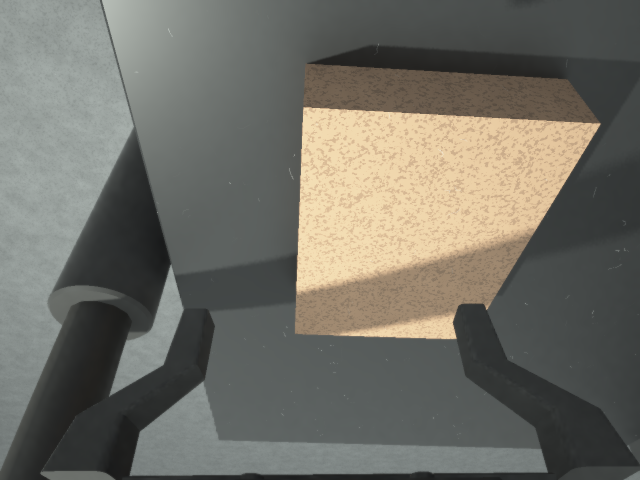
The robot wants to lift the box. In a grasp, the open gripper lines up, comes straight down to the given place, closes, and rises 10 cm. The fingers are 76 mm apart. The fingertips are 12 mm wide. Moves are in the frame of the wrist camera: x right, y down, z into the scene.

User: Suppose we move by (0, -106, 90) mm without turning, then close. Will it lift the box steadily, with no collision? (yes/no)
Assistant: no

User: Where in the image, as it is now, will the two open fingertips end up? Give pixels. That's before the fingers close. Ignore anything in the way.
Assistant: (253, 82) and (401, 78)
